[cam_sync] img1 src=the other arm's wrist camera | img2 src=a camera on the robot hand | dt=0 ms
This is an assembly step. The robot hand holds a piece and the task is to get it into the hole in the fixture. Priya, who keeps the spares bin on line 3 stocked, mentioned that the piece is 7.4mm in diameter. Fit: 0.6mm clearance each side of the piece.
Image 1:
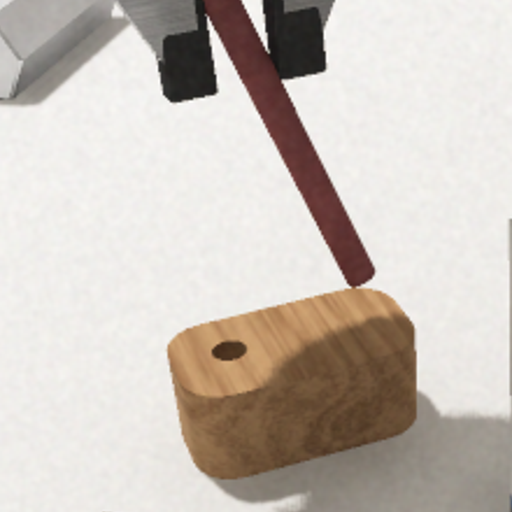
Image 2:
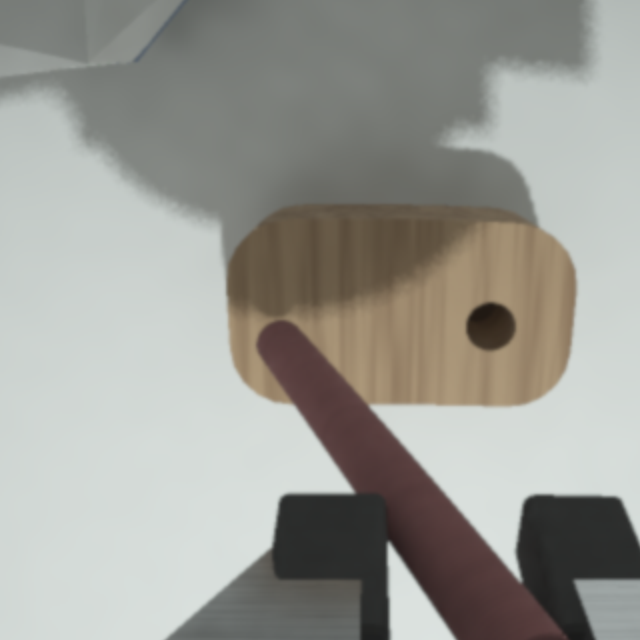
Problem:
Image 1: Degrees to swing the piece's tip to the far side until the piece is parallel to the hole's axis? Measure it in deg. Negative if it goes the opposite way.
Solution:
-1
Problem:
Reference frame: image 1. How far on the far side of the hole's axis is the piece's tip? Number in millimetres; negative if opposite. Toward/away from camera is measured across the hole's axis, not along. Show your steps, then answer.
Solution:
Image 1: tip at x=361, y=276, hole at x=229, y=350
Image 2: tip at x=279, y=342, hole at x=490, y=326
Let g be the gap along the axis, d the offset away from image 1's camera, and s the offset to the right in image 1
s ≈ 32.8 mm
In image 1 it looks 13.0 mm out along the axis: 0.84 g + 0.54 d - 0.04 s = 13.0
In image 2 it looks -28.6 mm across the axis (right is positive): -0.74 d - 0.67 s = -28.6
Solving: g = 11.3 mm, d = 9.0 mm
So: 9.0
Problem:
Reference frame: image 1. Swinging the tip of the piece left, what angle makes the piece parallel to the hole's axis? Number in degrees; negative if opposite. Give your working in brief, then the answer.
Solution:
Tip at x=361, y=276
50 mm back along its center line: x=266, y=89
If it were straight, that would be at x=351, y=63
The difference has a component of 86.8 px left
At about 4.8 px/mm, that's 86.8 / 4.8 = 18.1 mm
Its back end leans asin(18.1 / 50) = 21° that way, so its tip points right
So: 21
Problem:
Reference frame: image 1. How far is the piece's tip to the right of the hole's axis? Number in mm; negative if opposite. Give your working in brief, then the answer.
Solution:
Tip at x=361, y=276, hole at x=229, y=350
Gap along the axis ≈ 11.1 mm
Pushed straight in, it lands at x=363, y=317
Its miss has a component of 136.4 px right
Scale that way ≈ 4.16 px/mm
Offset = 136.4 / 4.16 = 32.8 mm
So: 32.8
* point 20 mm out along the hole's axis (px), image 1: x=218, y=275
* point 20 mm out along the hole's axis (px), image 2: x=511, y=362
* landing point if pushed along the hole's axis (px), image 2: x=286, y=324
